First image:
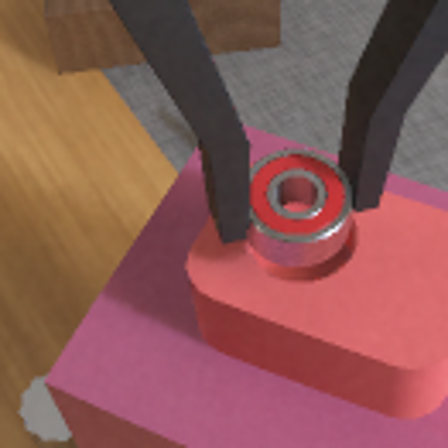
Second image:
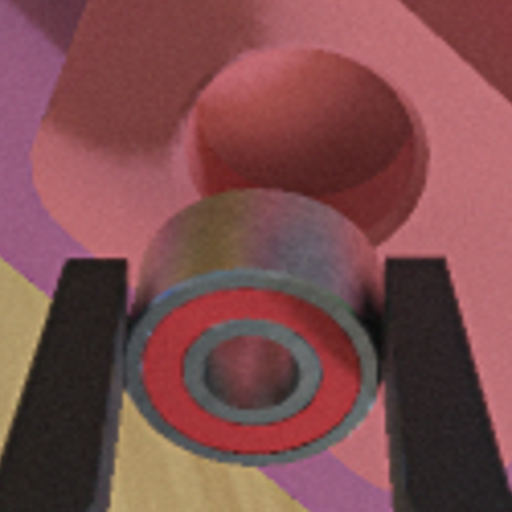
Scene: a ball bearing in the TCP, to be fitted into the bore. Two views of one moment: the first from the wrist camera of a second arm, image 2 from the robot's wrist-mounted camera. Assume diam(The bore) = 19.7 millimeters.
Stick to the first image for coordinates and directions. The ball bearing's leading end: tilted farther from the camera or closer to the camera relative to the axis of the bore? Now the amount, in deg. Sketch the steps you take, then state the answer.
If it were straight, the ball bearing would be seen about 37° from end-on
It's seen about 31° from end-on
Its rear end leans 37 - 31 = 6° closer to the camera, so its leading end points farther from the camera
Answer: 6 degrees farther

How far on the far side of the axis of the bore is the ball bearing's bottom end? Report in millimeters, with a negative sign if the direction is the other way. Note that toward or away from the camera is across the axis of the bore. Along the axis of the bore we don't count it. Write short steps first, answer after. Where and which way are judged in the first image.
The first image: leading end at [295, 219], bore at [300, 234]
The second image: leading end at [261, 286], bore at [299, 157]
Let g be the gap along the axis, d the offset away from the first image's camera, and s the offset to the right in the first image
s ≈ -0.7 mm
In the first image it looks 2.7 mm out along the axis: 0.59 g + 0.81 d = 2.7
In the second image it looks 9.9 mm out along the axis: 0.56 g - 0.81 d + 0.19 s = 9.9
Solving: g = 11.1 mm, d = -4.7 mm
Answer: -4.7
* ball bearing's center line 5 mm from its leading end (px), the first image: [296, 204]
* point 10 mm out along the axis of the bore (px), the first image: [299, 202]
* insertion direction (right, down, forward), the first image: [-0.08, 0.67, 0.73]
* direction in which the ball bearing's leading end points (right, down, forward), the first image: [-0.12, 0.60, 0.79]
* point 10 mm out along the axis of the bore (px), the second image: [291, 231]
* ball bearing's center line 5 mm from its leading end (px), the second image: [255, 335]
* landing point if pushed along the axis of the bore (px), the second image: [273, 201]
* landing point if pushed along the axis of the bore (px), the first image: [297, 255]

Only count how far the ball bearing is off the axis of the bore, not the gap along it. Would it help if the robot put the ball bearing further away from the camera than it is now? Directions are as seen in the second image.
No

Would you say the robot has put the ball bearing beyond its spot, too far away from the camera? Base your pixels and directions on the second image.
Yes
